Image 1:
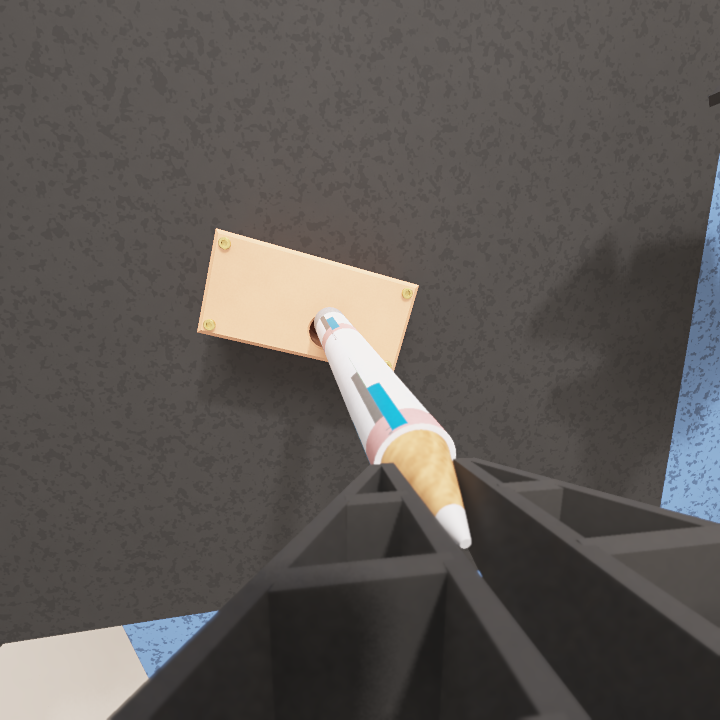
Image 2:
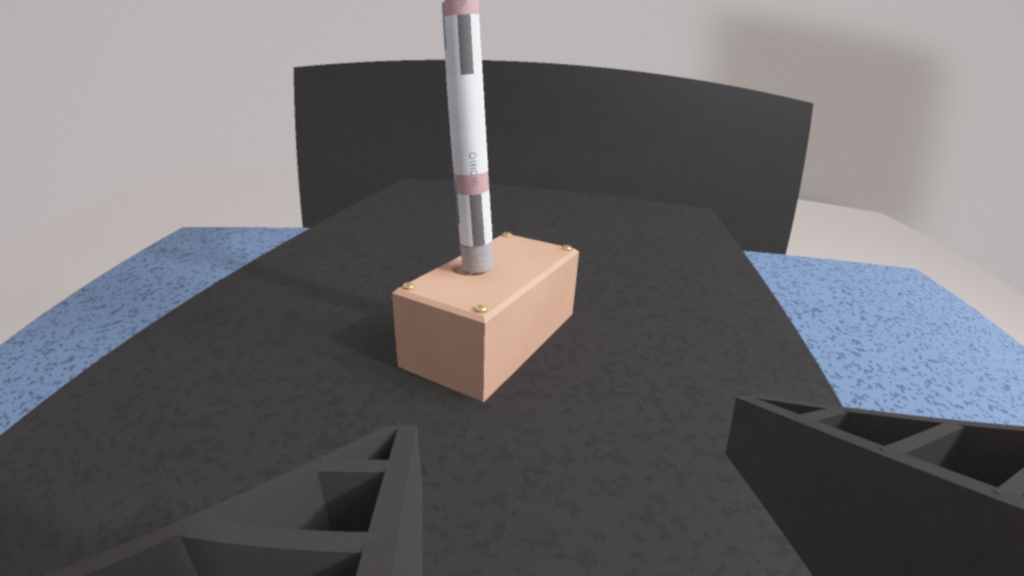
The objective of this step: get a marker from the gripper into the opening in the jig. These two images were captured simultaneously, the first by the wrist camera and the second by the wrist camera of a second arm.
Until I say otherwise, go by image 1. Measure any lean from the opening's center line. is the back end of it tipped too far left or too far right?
right
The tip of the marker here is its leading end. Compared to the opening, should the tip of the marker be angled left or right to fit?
Right.
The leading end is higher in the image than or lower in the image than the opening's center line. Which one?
Higher
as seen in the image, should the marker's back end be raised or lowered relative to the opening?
it should be raised.
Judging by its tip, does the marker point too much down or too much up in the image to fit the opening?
up
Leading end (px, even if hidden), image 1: (329, 322)
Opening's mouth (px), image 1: (325, 331)
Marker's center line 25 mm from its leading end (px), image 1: (336, 334)
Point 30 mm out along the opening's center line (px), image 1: (329, 342)
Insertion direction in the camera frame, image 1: [-0.14, -0.23, 0.96]
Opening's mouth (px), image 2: (469, 268)
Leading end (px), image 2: (478, 267)
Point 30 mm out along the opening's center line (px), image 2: (470, 210)
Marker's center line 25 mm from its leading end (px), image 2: (474, 219)
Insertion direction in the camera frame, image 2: [-0.04, 0.91, 0.42]
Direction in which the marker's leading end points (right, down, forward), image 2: [0.04, 0.89, 0.46]
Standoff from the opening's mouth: 2 mm
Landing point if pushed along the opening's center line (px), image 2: (478, 270)
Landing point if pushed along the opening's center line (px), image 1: (329, 321)
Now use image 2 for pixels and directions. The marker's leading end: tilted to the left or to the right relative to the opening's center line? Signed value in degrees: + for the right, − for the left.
5.2
